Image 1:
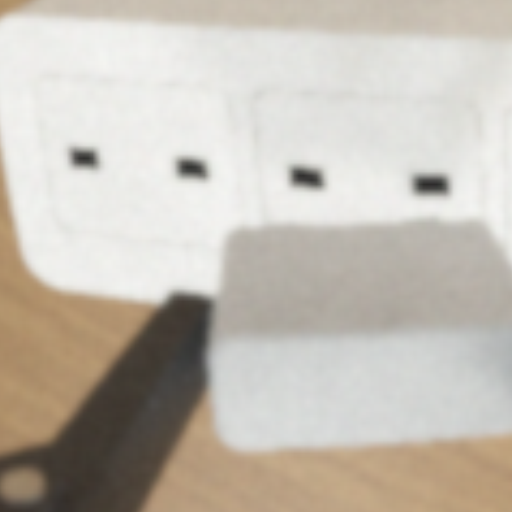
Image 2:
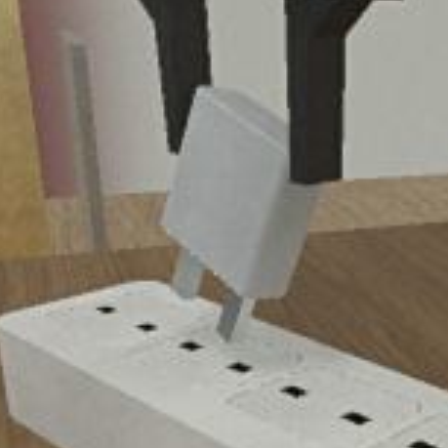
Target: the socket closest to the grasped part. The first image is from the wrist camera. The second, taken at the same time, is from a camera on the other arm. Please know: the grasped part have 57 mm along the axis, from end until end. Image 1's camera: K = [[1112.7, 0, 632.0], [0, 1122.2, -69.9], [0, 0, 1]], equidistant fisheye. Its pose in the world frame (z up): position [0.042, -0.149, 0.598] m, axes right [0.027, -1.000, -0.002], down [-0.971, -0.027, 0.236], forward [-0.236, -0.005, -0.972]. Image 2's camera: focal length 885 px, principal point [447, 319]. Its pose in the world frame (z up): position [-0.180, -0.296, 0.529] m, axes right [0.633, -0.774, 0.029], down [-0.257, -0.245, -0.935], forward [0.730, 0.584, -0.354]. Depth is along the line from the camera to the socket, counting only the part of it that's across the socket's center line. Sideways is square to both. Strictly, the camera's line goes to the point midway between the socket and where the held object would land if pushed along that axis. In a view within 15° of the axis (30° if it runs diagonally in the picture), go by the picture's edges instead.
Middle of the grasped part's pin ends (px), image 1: [351, 229]
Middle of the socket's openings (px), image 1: [368, 181]
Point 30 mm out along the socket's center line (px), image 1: [324, 271]
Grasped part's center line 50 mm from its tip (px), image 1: [381, 364]
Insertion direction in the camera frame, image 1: [0.00, -0.24, 0.97]
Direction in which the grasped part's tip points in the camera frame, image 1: [-0.31, -0.07, 0.95]
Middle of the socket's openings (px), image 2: [215, 356]
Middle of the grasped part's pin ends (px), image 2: [204, 316]
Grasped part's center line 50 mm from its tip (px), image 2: [256, 145]
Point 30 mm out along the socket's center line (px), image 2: [207, 252]
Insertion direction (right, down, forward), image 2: [-0.03, 0.93, 0.35]
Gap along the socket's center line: 12.6 mm
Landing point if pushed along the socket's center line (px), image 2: [207, 359]
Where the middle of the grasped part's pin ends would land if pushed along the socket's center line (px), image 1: [368, 194]

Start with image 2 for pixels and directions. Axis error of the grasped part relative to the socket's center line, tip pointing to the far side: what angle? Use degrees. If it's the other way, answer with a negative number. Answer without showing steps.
9

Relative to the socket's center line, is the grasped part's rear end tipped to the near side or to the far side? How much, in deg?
Near side, 9°

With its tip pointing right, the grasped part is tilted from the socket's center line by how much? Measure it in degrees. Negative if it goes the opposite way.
-18

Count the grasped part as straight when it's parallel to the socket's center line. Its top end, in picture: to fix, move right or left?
left

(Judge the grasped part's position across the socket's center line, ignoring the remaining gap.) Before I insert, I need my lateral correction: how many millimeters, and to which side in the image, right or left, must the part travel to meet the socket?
2.0 mm, right

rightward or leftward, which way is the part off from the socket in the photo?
leftward

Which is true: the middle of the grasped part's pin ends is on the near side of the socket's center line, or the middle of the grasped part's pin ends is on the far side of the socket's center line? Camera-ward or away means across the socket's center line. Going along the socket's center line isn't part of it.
Near side

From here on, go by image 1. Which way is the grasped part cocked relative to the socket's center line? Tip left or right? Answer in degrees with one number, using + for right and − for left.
-12
